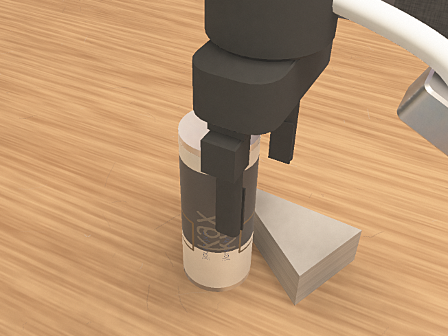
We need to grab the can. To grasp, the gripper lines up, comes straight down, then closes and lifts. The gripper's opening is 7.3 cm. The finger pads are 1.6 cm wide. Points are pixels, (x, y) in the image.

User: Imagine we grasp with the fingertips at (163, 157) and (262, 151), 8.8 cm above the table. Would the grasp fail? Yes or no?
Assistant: Yes
